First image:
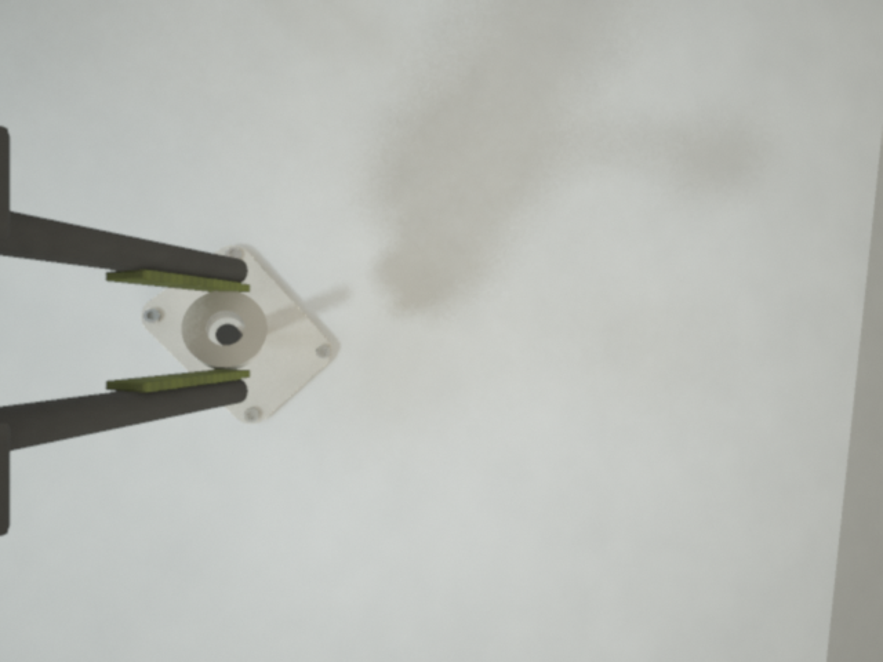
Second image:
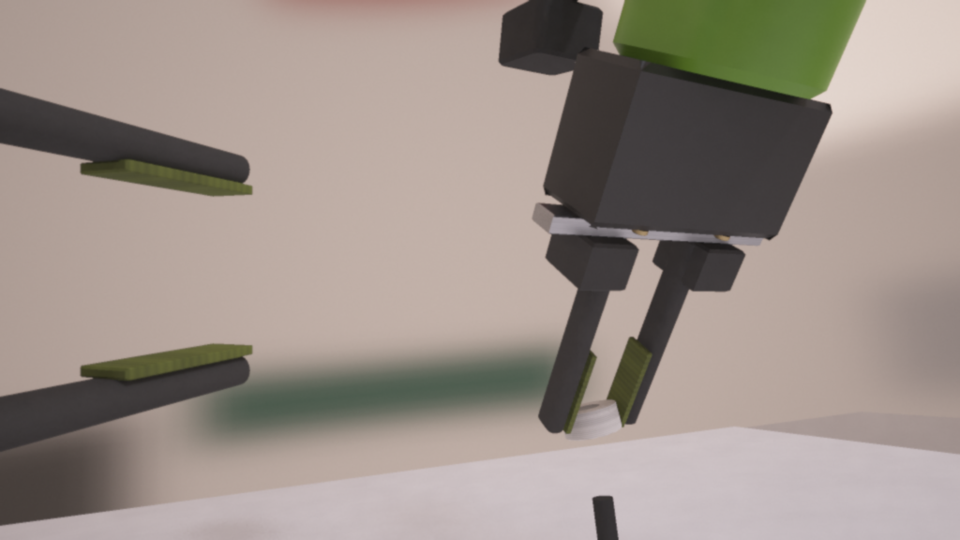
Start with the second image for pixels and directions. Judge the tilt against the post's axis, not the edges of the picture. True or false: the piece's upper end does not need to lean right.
false
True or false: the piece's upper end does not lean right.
true
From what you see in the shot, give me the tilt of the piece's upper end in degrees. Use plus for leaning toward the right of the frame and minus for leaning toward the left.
-7°
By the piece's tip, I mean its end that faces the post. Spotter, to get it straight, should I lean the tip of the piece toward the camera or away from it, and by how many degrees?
Toward the camera, 5°
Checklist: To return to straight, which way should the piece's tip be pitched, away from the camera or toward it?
The tip should be pitched 5° toward the camera.
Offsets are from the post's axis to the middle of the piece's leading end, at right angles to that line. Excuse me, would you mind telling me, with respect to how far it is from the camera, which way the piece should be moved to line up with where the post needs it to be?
Nearer the camera
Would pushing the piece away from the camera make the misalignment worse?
Yes
